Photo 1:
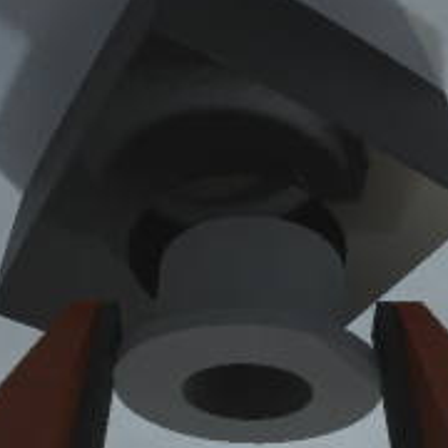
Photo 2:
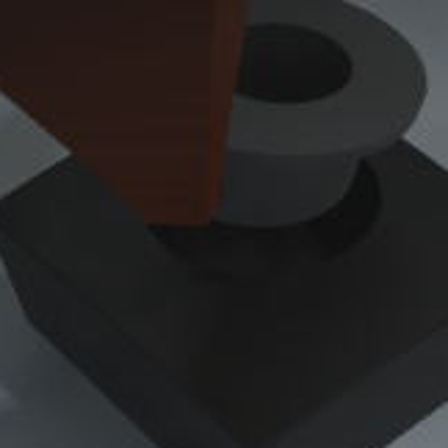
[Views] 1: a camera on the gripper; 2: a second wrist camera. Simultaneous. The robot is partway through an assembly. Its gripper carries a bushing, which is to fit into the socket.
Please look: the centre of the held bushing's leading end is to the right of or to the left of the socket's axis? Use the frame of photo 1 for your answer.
right

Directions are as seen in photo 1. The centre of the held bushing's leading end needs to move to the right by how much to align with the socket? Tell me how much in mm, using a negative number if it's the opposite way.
-1.9

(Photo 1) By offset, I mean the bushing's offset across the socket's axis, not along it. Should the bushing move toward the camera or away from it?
away
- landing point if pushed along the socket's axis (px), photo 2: x=257, y=180
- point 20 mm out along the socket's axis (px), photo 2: x=267, y=64
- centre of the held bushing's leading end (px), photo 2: x=258, y=159

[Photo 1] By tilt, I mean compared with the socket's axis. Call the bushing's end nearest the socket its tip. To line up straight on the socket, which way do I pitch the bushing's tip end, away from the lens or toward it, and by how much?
Away from the lens, 7°

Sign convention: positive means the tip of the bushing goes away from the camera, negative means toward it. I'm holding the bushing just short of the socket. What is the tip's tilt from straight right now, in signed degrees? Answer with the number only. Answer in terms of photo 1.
-7
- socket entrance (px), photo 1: x=237, y=258
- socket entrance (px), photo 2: x=262, y=191
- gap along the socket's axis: 3.7 mm
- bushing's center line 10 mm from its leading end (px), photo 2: x=270, y=101
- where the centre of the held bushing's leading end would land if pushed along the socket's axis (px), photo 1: x=251, y=252
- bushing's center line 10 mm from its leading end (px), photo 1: x=249, y=344
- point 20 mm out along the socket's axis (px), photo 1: x=235, y=391
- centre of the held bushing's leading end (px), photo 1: x=251, y=273
